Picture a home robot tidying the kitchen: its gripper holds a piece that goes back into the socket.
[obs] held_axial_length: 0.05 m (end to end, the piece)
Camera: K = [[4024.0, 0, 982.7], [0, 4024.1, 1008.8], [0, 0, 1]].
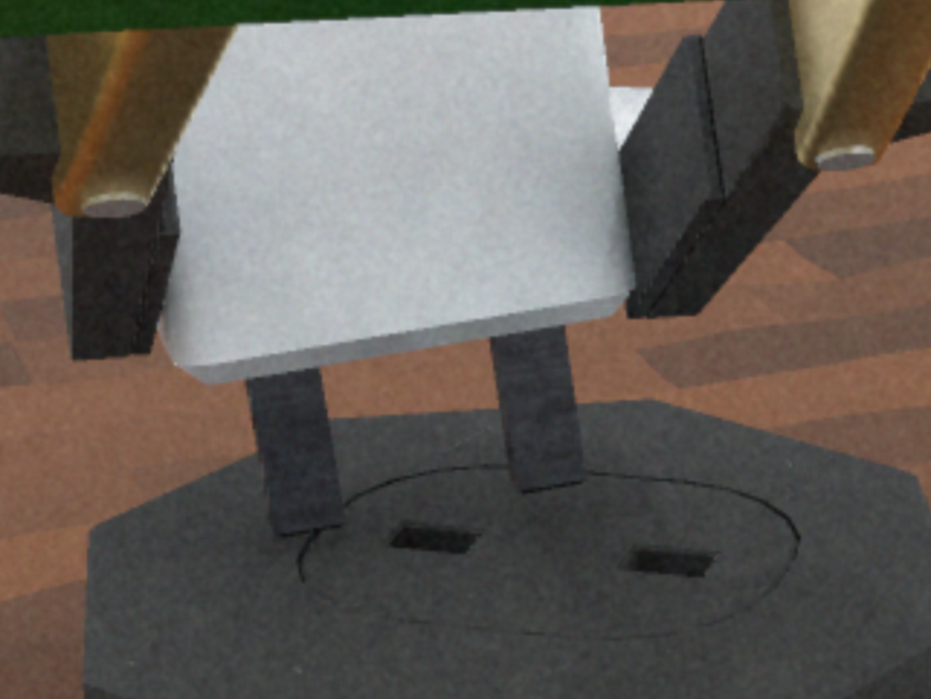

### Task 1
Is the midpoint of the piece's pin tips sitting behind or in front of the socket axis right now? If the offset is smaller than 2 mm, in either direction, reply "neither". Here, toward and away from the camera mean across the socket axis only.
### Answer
behind
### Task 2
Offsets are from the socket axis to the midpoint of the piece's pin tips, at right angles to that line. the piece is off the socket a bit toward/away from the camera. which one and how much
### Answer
away, 5 mm
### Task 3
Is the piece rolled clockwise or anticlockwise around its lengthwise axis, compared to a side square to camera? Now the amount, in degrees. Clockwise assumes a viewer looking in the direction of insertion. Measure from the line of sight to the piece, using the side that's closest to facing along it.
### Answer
anticlockwise, 7°
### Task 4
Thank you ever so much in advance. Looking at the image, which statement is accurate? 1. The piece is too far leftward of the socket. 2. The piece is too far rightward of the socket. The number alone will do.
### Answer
1
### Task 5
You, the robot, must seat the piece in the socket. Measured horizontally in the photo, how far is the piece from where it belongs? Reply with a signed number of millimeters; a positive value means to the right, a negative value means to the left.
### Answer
-10 mm
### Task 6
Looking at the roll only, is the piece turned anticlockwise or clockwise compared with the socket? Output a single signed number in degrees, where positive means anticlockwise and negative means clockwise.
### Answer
30
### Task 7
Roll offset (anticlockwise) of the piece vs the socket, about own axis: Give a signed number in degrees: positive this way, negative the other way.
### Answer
30
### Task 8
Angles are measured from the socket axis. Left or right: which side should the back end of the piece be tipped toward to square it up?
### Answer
Right
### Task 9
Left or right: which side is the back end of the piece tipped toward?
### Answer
Left
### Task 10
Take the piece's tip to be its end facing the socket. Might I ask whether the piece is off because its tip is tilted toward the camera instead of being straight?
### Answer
Yes
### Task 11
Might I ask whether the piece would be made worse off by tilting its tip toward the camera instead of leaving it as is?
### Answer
Yes
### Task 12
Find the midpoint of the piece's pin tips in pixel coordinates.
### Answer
[429, 506]
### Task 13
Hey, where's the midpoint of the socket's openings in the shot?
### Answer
[550, 548]
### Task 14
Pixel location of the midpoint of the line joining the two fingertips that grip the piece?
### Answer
[382, 262]
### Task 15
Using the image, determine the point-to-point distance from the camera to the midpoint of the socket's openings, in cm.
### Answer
36.4 cm
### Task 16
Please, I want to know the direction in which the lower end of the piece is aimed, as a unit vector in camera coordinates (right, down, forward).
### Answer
[0.10, 0.90, 0.42]
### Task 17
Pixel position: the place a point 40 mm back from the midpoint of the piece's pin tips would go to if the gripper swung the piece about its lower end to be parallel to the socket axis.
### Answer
[398, 71]
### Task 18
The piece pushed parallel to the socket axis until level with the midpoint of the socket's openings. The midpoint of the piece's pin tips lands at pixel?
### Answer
[431, 530]
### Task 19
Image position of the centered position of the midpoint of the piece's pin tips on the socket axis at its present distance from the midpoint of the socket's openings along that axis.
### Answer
[548, 524]
